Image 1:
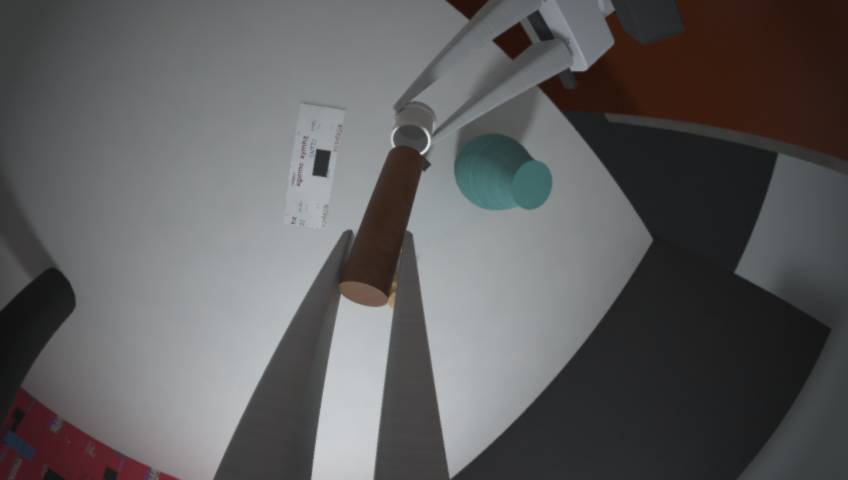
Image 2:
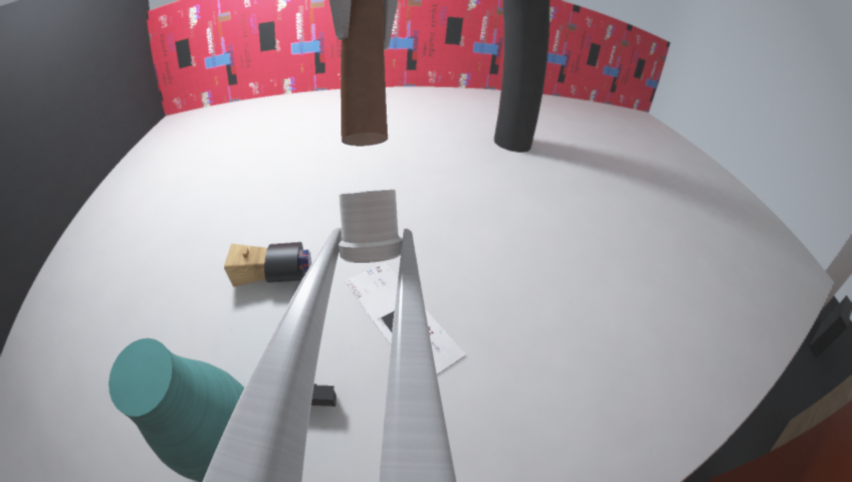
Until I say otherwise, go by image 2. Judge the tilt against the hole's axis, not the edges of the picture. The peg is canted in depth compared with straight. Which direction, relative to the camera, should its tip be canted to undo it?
Away from the camera
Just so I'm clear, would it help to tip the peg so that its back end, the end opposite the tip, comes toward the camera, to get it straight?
Yes
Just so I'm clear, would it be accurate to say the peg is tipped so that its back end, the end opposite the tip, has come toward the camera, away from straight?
No
